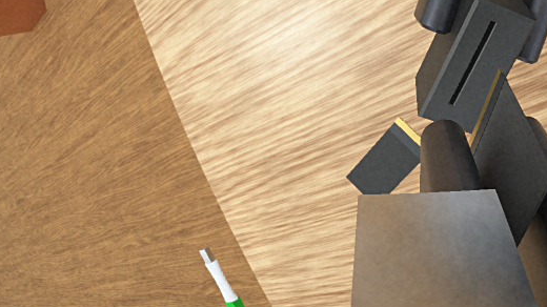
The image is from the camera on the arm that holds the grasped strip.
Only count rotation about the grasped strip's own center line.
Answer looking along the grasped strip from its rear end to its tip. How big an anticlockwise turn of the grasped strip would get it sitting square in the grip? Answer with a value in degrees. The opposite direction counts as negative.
+19
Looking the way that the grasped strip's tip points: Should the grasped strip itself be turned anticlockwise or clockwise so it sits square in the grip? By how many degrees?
19° anticlockwise
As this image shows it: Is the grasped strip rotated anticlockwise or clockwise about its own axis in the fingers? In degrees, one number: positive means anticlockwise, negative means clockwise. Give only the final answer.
-19
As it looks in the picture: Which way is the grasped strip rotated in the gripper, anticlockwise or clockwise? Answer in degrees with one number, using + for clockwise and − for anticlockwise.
+19
